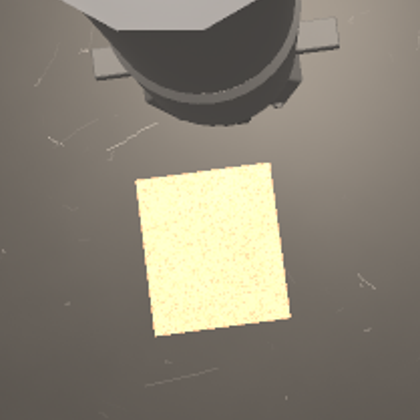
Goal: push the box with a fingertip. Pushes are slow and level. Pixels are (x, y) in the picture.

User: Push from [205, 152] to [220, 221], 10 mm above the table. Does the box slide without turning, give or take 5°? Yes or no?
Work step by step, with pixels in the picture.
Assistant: In the picture, it goes mostly down.
The center of mass is at [219, 245]. Projected to the push's height, it's at [224, 243].
The push's line passes through the center of mass.
Pushing down, through the center of mass, slides it with almost no turn.
Answer: Yes
